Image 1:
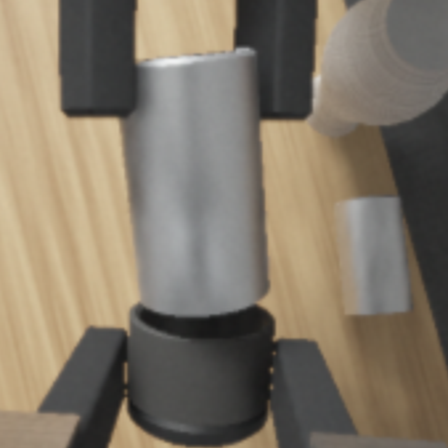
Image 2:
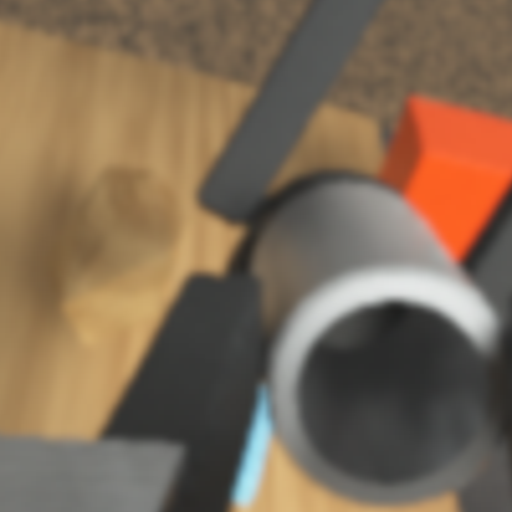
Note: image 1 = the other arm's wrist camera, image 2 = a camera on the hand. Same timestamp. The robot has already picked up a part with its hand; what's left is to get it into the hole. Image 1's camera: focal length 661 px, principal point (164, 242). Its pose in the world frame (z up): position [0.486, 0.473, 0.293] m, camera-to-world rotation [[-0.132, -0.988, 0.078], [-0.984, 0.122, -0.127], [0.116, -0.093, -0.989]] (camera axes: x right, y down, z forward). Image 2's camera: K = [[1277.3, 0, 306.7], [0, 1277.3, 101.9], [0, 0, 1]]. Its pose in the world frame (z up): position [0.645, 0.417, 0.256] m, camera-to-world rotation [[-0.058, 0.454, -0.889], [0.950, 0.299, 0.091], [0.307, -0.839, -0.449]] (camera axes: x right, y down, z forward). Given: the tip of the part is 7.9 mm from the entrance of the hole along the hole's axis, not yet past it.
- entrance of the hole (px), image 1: (202, 313)
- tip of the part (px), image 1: (204, 289)
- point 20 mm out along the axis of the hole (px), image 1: (206, 229)
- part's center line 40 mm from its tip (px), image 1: (187, 103)
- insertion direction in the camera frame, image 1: [-0.04, 0.97, 0.23]
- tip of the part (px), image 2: (346, 276)
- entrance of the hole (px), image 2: (327, 300)
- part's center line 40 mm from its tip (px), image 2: (381, 365)
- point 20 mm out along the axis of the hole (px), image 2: (318, 339)
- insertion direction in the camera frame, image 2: [0.08, -0.12, 0.99]
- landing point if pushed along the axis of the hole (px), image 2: (349, 263)
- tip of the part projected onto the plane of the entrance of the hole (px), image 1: (202, 324)
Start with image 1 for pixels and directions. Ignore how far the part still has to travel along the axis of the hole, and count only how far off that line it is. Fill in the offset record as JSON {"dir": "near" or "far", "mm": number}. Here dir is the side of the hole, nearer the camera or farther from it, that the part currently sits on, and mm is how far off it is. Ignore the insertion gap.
{"dir": "near", "mm": 6.9}
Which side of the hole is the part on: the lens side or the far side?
the lens side
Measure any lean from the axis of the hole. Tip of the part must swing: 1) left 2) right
1
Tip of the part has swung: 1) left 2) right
2
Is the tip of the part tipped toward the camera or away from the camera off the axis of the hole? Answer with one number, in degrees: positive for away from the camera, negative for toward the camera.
4.0
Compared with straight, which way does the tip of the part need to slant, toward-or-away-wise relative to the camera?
Toward the camera
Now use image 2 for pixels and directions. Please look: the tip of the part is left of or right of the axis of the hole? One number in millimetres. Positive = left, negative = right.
-2.2
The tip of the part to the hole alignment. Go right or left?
left
